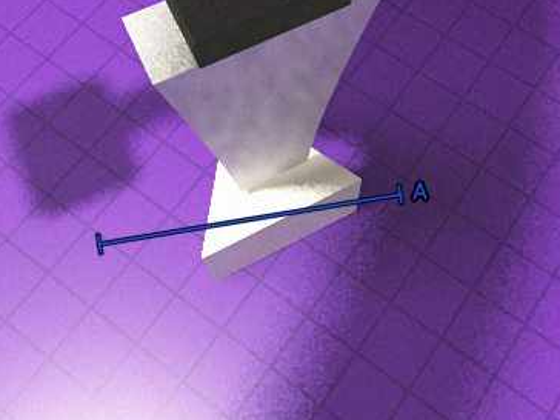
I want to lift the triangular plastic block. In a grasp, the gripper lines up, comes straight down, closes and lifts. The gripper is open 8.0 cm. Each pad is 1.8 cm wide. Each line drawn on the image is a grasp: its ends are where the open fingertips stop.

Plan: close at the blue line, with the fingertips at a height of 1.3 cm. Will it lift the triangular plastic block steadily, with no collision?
Yes
